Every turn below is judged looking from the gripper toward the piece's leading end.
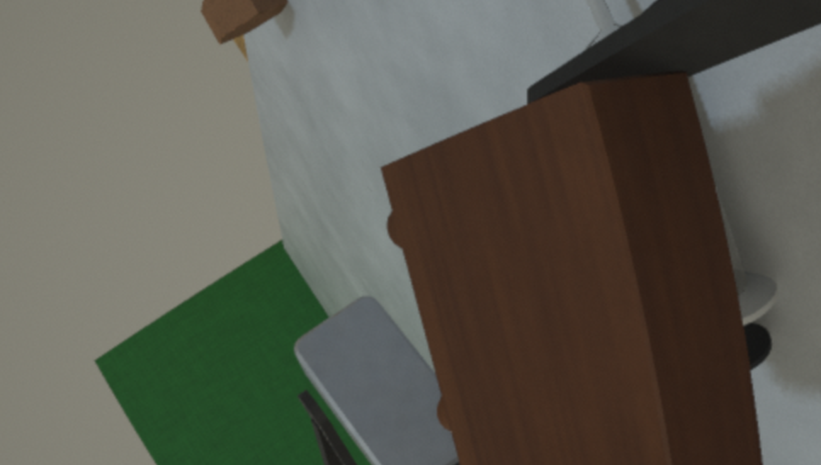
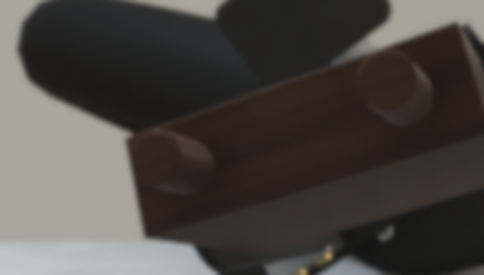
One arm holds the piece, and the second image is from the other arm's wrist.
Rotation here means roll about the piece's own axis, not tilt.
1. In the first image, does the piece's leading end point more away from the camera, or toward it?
away
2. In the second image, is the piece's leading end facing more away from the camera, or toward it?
toward
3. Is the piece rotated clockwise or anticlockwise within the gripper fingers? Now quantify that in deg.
18° anticlockwise
